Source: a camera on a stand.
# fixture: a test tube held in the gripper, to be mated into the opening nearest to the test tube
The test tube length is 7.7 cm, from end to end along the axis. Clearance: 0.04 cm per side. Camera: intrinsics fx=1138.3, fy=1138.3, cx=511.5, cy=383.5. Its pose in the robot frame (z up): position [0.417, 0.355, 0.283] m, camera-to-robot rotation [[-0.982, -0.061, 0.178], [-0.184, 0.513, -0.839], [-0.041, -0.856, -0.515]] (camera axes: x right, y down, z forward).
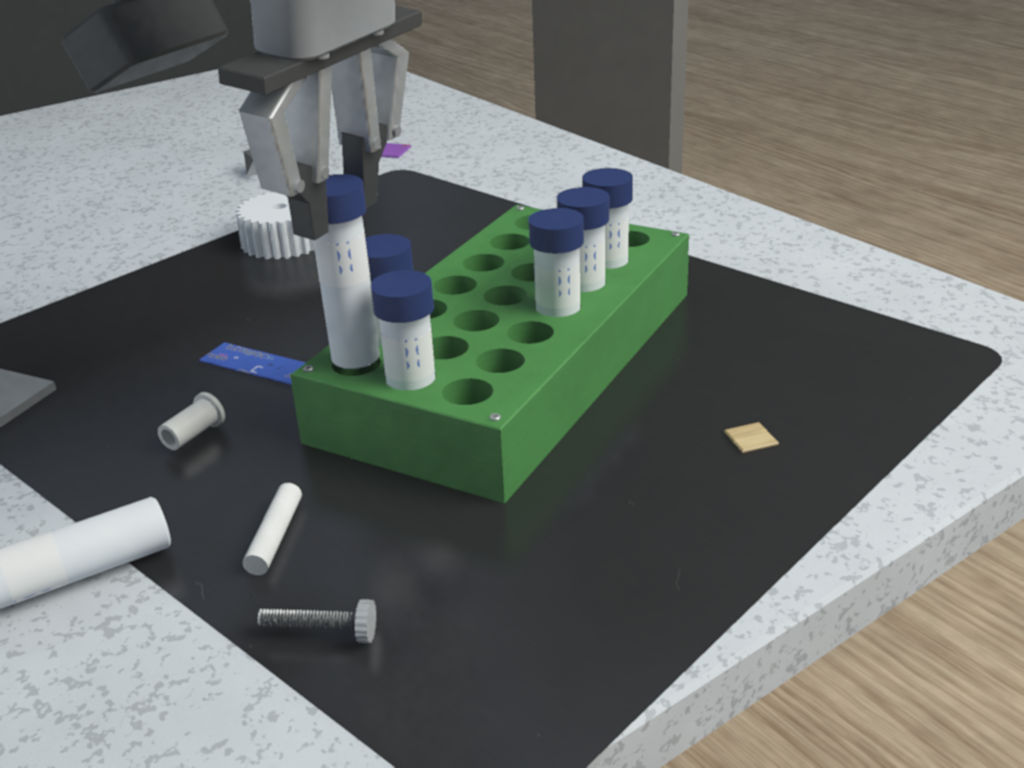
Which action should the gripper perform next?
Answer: It's lined up and straight, so guide it straight in.

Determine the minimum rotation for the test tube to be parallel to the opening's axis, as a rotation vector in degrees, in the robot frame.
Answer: [0, -1, 0]

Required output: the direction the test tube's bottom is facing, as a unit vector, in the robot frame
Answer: [-0.01, 0.00, -1.00]

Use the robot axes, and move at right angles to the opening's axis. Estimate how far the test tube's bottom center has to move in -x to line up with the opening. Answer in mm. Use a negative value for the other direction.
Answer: -0.1

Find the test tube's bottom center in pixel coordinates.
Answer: (356, 358)

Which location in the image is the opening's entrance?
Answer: (356, 363)

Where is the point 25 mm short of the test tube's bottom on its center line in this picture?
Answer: (348, 305)

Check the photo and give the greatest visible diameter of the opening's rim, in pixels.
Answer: 50

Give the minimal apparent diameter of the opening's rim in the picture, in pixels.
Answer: 24

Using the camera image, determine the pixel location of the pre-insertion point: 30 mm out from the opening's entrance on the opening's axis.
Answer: (348, 300)

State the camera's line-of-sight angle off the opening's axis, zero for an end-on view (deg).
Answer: 61

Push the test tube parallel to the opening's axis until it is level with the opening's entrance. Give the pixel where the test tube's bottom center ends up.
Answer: (356, 363)

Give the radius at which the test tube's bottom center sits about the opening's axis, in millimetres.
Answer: 0.3
